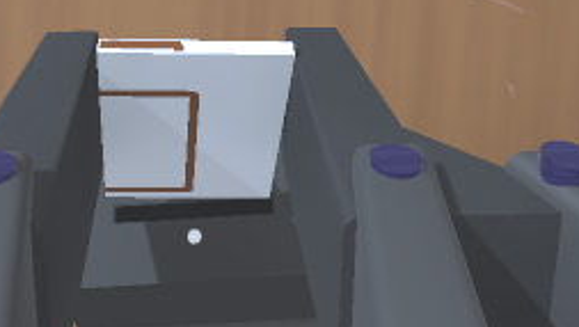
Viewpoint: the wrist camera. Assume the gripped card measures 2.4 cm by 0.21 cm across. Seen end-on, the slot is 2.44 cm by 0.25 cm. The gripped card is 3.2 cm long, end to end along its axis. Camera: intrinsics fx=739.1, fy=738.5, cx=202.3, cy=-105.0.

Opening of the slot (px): (193, 208)
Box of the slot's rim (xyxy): [114, 196, 273, 222]
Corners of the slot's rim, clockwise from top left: (115, 205), (271, 196), (273, 212), (114, 222)
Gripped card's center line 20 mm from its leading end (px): (192, 107)
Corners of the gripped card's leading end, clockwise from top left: (106, 184), (267, 185), (269, 198), (105, 197)
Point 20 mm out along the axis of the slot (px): (184, 142)
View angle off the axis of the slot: 25°
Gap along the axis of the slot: 7.3 mm
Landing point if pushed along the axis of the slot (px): (191, 214)
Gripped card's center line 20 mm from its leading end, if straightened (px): (177, 118)
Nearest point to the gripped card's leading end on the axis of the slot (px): (190, 186)
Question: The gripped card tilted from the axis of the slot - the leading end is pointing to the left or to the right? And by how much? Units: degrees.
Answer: Left, 6°
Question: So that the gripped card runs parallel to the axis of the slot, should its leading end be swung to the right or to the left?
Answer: Right
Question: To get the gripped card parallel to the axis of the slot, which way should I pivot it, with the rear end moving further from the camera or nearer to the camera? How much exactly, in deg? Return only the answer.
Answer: Nearer, 4°
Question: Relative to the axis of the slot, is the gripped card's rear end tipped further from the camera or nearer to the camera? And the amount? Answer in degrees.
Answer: Further, 4°
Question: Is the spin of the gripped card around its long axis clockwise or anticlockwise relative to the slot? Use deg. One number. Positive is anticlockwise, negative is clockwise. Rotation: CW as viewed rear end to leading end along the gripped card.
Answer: -1
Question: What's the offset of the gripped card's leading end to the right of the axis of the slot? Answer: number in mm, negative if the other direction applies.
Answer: -0.5
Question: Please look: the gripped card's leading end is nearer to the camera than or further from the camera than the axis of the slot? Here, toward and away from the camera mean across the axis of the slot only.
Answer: Nearer
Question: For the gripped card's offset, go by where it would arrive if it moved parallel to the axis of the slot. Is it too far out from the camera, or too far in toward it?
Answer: Too far in toward the camera, 0.7 mm.
